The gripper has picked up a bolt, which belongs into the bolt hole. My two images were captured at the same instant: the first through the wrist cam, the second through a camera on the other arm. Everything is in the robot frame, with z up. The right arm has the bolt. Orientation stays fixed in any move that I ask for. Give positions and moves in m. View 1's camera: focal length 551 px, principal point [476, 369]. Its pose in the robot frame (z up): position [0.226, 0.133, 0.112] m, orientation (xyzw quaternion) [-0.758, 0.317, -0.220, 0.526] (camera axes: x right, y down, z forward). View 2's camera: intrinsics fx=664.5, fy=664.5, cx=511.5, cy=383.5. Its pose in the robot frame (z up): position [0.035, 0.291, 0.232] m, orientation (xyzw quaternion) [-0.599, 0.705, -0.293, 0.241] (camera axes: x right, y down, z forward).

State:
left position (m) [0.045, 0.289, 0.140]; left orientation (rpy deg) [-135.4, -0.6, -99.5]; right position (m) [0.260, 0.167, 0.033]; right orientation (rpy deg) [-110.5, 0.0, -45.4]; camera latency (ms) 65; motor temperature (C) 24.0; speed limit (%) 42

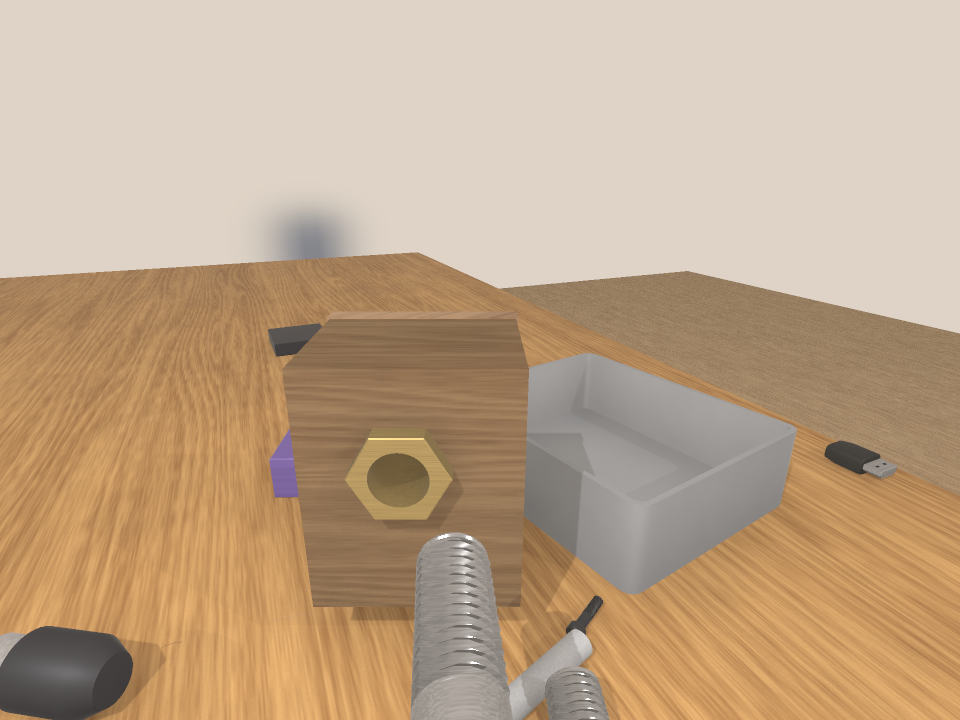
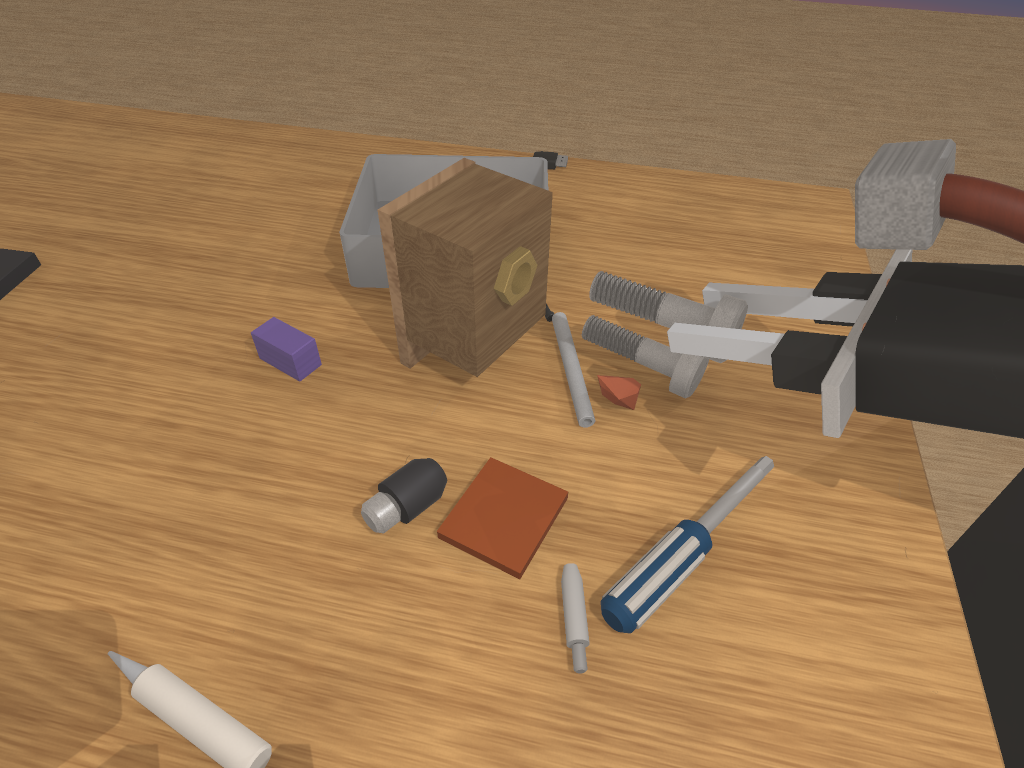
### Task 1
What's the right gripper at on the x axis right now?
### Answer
0.260
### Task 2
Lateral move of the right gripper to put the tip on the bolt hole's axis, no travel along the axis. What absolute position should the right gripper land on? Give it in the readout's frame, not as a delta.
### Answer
[0.249, 0.179, 0.032]
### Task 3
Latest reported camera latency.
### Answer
65 ms
